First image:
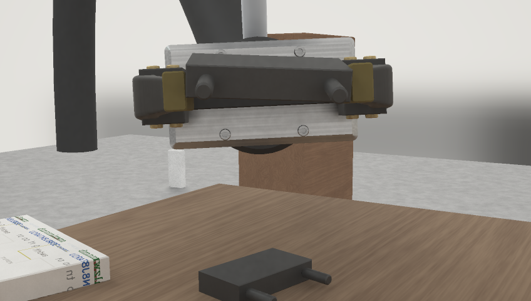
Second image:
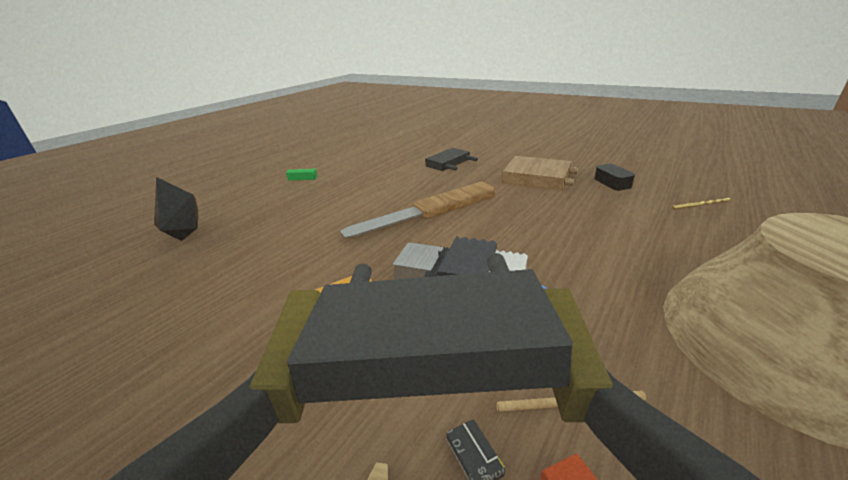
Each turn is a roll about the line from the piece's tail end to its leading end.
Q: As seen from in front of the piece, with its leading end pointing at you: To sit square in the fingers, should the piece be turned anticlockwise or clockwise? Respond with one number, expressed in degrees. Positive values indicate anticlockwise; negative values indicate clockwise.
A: 4

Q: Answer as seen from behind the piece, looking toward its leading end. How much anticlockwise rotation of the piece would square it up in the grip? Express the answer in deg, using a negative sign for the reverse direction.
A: -4
